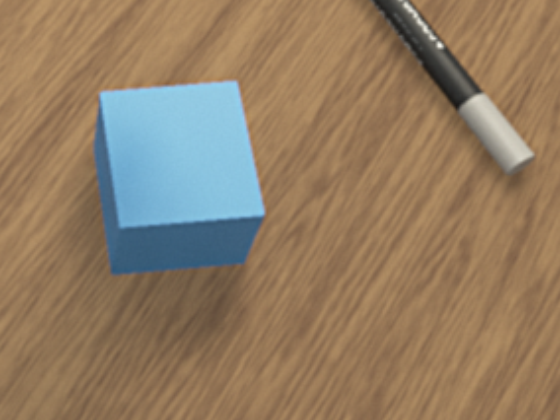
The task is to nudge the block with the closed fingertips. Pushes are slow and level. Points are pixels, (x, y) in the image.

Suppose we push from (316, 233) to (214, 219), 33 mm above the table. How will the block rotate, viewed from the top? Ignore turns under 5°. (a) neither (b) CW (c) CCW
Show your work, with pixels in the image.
In the image, it goes mostly left.
The center of mass is at (173, 179). Projected to the push's height, it's at (174, 173).
The push's line passes below the center of mass.
Pushing left, below the center of mass, turns it clockwise.
Answer: b
